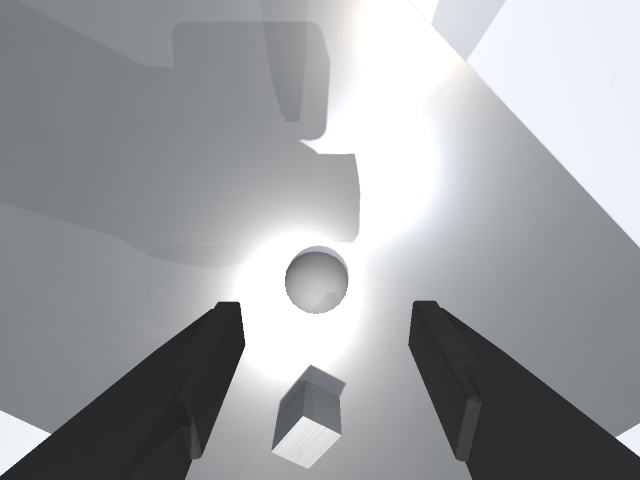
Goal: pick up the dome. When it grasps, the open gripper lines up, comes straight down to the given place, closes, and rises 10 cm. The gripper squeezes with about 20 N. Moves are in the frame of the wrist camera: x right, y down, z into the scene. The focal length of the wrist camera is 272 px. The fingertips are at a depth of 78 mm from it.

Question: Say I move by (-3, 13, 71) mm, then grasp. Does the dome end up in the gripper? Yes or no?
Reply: No

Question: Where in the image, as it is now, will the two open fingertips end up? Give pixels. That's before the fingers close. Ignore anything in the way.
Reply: (273, 307) and (360, 307)

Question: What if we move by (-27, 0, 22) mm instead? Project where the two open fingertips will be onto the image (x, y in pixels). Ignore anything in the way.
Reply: (187, 306) and (317, 305)

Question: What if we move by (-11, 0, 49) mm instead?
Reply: (249, 291) and (351, 291)
